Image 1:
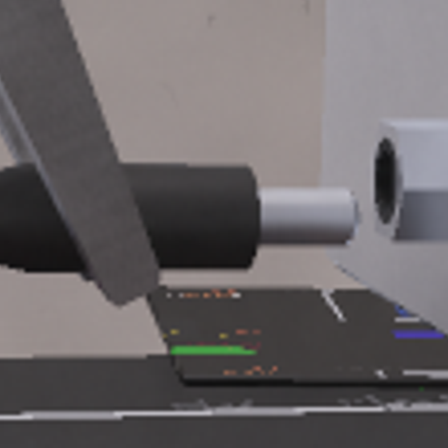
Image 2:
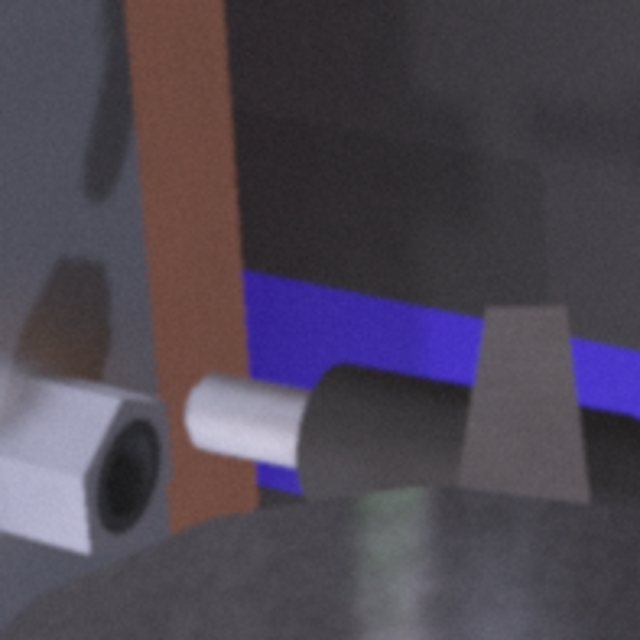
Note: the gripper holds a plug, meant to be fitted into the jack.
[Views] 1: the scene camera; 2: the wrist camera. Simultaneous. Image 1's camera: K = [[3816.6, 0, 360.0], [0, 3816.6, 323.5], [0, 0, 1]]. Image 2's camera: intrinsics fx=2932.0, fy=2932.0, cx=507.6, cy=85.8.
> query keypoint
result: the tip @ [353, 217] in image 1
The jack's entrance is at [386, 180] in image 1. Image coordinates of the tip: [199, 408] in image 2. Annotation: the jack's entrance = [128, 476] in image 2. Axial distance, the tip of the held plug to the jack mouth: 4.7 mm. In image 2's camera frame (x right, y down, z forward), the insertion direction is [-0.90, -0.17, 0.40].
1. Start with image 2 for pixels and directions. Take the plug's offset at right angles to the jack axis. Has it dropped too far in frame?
No
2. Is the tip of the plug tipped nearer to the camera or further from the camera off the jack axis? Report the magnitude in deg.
further, 3°
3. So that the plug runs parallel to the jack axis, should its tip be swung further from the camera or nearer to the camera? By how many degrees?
nearer, 3°
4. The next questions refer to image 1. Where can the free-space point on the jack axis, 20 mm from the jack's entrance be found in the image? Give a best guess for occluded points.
[187, 181]
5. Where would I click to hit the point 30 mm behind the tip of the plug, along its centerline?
[51, 217]
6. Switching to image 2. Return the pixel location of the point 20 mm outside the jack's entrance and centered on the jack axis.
[373, 540]
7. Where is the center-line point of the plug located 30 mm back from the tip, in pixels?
[578, 482]
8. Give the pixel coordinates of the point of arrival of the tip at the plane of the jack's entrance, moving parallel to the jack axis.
[144, 394]
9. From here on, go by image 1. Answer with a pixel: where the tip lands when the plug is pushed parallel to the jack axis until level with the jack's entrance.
[399, 217]
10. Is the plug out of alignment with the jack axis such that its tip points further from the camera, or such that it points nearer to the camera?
further
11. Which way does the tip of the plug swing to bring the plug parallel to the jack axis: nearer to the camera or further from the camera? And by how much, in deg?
nearer, 4°
